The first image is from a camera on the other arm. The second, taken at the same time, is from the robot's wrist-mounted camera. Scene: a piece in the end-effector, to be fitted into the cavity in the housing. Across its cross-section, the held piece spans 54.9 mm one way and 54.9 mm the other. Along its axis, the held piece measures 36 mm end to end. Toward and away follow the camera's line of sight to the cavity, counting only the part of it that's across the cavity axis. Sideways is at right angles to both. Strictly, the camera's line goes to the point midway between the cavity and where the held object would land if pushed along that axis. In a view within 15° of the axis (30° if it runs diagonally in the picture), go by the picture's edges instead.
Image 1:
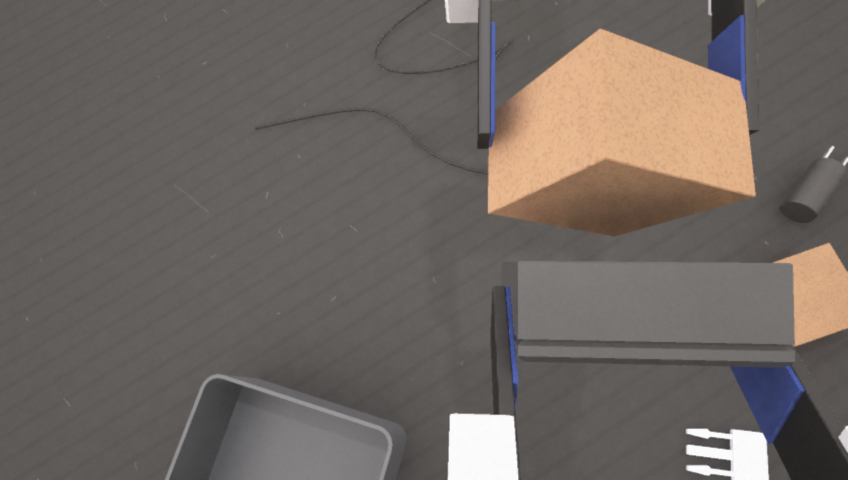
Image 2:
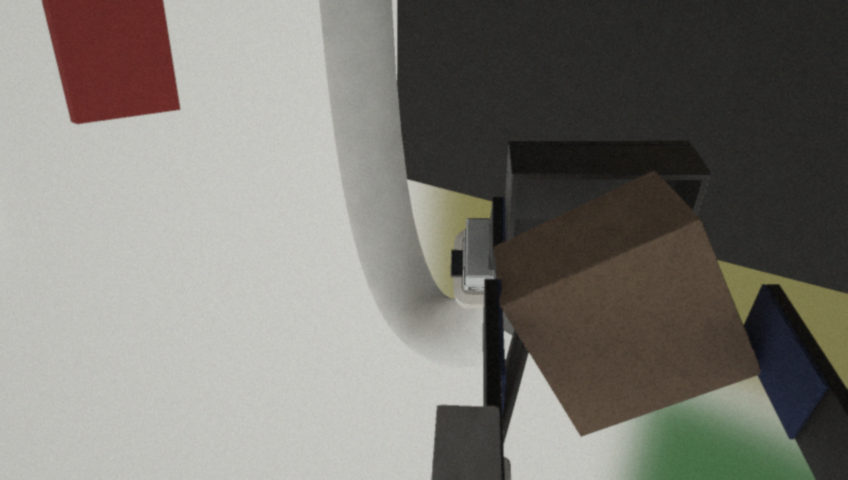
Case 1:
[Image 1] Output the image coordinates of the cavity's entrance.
(616, 262)
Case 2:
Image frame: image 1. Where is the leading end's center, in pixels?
(610, 205)
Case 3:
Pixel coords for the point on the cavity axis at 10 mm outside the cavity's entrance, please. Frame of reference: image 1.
(615, 229)
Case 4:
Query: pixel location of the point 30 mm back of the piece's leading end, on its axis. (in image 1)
(607, 116)
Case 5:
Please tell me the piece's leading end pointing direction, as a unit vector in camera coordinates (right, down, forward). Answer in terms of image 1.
[-0.04, 0.97, -0.24]
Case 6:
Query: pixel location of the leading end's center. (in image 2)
(603, 275)
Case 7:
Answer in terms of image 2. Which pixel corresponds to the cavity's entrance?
(595, 249)
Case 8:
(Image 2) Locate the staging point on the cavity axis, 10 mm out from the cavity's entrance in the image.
(600, 267)
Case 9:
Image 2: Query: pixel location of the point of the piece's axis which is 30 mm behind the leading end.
(627, 327)
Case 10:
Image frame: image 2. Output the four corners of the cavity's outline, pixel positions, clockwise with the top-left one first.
(518, 179), (702, 179), (661, 309), (508, 306)
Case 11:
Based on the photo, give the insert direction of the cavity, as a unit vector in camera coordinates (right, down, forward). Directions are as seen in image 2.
[0.08, -0.61, 0.79]
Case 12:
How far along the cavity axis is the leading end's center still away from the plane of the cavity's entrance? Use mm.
17.4 mm
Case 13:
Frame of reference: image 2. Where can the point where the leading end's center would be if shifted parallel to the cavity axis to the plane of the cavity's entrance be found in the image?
(594, 243)
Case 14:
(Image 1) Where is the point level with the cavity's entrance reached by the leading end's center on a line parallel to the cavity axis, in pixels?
(611, 262)
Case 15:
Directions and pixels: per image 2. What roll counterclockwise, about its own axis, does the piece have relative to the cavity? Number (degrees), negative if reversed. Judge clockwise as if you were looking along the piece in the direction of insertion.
+29
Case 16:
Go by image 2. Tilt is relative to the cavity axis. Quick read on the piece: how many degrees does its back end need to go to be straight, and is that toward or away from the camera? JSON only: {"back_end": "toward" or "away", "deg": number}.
{"back_end": "away", "deg": 10}
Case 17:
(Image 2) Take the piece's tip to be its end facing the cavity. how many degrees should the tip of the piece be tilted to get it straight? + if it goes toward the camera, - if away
+10°
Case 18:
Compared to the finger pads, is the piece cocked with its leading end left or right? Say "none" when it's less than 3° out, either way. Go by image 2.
none
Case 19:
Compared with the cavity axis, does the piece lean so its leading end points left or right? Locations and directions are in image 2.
left
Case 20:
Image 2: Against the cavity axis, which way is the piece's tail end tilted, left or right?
right
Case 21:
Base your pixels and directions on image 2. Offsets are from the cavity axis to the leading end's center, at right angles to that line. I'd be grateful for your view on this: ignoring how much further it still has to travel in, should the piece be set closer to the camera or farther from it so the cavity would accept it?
farther
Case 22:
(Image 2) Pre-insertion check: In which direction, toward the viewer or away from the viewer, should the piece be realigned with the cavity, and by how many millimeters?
Away from the viewer, 2.9 mm
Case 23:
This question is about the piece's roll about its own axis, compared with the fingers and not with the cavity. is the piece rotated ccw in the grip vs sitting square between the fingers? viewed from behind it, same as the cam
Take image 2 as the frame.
yes
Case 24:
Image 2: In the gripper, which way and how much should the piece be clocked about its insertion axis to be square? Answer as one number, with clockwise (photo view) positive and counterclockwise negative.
29°
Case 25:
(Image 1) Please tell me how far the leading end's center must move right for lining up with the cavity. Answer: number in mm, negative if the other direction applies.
+1.4
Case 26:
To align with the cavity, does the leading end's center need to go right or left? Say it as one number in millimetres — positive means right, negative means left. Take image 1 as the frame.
+1.4
